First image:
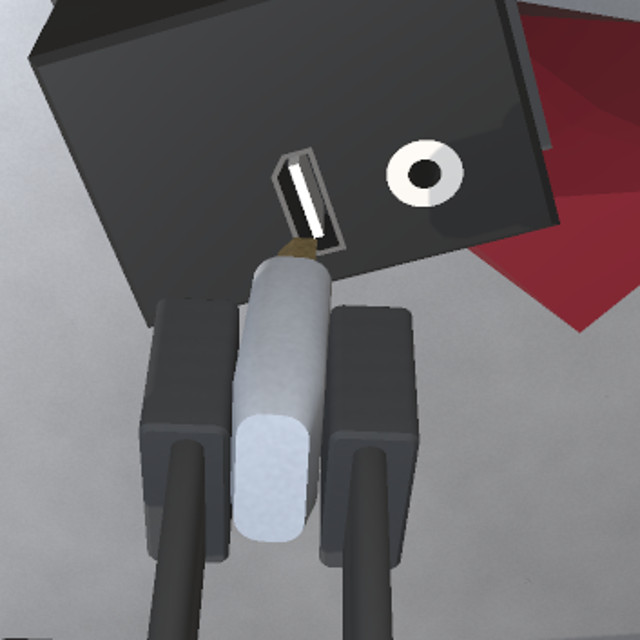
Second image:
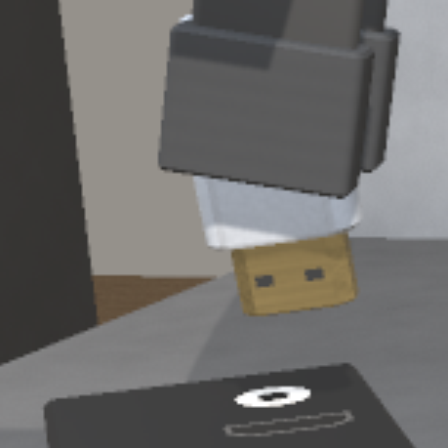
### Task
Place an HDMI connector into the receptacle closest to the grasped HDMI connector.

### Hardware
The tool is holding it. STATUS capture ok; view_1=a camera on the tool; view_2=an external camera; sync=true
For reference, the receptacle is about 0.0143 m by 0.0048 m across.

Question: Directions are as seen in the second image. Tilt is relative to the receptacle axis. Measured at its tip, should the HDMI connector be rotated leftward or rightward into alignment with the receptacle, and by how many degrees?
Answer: Leftward, 5°

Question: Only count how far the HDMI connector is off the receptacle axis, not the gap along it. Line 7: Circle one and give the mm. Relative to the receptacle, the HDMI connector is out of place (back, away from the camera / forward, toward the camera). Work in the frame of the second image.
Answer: Forward, toward the camera, 2 mm

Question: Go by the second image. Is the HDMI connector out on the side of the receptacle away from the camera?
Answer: No

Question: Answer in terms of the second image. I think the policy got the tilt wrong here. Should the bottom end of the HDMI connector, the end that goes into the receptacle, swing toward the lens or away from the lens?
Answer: toward

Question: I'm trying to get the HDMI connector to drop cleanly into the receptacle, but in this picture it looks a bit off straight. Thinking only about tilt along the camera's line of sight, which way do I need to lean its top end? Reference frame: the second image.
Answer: Away from the camera

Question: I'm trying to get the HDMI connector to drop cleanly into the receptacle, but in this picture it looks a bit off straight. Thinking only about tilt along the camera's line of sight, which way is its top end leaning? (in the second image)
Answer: Toward the camera

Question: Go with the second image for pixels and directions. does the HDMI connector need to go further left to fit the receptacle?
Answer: yes
